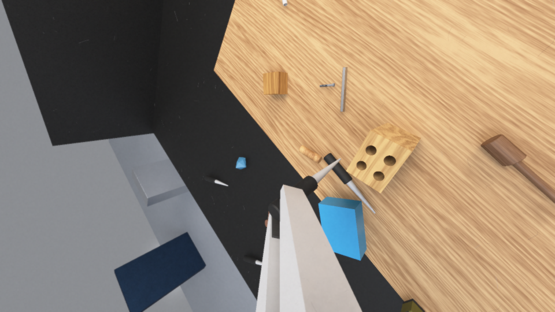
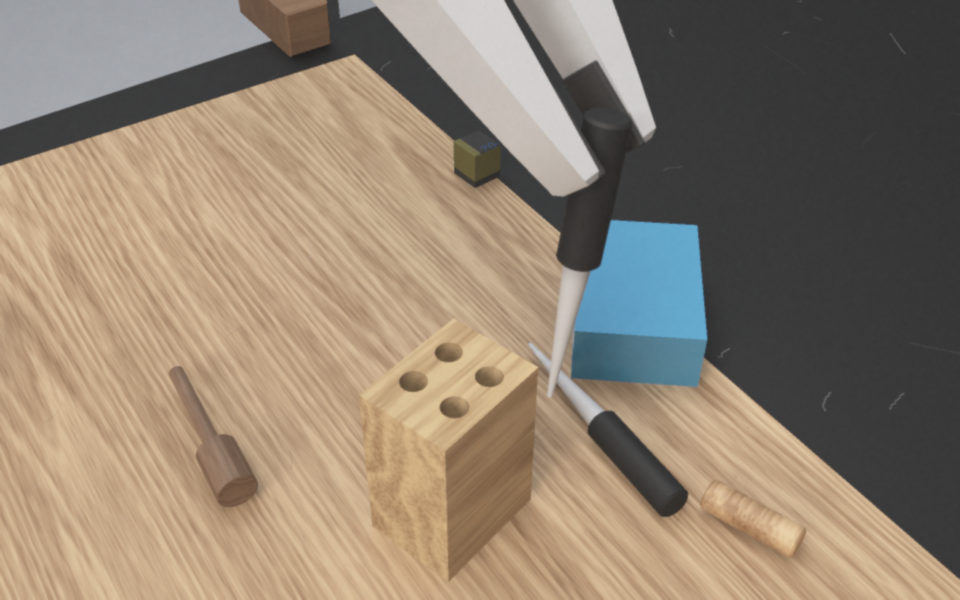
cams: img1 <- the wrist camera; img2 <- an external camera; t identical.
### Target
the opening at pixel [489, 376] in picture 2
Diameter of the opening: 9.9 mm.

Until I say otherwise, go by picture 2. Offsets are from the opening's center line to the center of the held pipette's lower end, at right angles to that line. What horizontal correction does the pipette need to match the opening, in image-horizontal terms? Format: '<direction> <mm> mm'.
left 20.6 mm
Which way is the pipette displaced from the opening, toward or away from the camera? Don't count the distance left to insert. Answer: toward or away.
toward
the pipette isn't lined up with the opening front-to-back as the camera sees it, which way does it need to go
back, away from the camera
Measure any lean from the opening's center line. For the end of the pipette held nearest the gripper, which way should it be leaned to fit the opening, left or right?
left
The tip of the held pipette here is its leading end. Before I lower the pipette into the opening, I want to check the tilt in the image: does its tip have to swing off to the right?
Yes
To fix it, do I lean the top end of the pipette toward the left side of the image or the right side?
Left side
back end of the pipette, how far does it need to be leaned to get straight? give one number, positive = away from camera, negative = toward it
-9°
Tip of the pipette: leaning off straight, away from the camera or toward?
Toward
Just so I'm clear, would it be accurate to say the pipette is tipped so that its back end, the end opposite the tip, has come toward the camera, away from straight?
No
